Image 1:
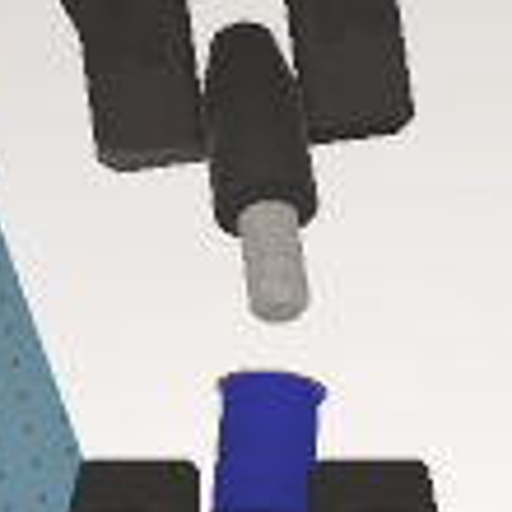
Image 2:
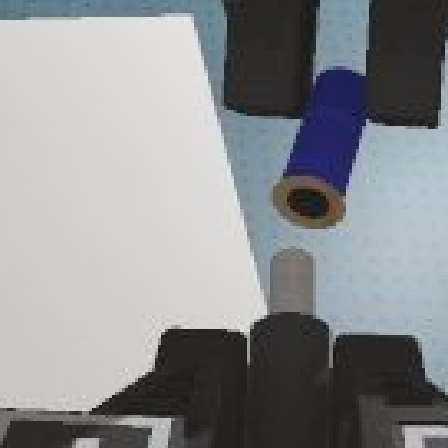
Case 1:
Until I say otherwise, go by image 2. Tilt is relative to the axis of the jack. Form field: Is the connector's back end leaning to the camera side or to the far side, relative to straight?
The back end leans 4° to the far side.

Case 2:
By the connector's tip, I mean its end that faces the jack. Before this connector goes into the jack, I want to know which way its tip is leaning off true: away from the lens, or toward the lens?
Toward the lens

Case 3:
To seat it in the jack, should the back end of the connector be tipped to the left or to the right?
left

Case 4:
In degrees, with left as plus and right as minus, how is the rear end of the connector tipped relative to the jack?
-13°

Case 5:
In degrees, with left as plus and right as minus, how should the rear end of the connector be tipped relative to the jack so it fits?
+13°

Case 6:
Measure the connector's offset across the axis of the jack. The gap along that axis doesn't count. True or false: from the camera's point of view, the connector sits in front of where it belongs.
False

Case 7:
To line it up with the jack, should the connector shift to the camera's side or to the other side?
the camera's side
